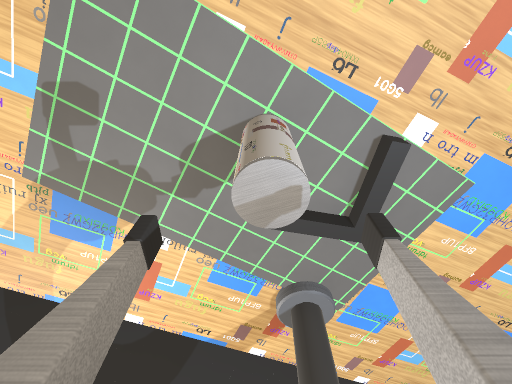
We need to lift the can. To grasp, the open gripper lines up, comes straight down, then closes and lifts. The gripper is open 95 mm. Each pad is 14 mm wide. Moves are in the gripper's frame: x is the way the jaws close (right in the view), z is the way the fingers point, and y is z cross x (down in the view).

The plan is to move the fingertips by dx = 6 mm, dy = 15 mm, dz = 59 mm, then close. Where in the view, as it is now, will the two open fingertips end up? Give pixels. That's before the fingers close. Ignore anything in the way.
[200, 197] and [338, 195]

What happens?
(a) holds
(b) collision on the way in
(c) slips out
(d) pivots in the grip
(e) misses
a
